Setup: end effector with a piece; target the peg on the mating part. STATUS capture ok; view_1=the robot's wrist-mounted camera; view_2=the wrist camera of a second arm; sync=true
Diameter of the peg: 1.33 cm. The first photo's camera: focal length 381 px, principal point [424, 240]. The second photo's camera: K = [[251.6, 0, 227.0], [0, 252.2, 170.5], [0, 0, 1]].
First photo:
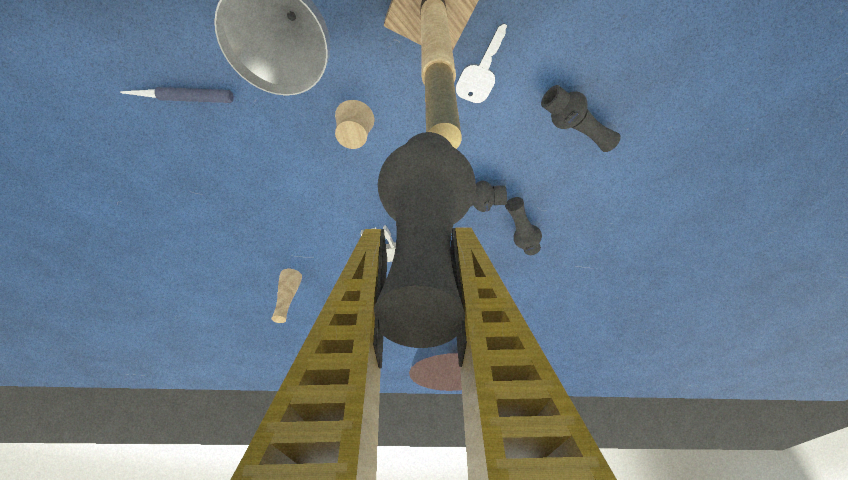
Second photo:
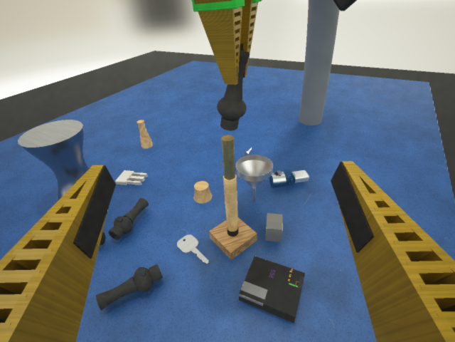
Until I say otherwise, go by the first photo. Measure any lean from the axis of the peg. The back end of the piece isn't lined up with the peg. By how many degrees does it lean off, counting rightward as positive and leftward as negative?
-1.9°
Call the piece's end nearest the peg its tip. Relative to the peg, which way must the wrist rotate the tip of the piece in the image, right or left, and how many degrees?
Left, 1.9 degrees
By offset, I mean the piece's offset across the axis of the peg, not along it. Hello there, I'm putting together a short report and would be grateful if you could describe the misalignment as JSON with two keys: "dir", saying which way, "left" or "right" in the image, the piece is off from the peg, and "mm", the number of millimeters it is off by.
{"dir": "left", "mm": 6.0}
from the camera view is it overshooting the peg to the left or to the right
to the left
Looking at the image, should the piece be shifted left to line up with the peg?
No
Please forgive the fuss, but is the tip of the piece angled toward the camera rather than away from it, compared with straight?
No
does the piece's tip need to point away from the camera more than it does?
no
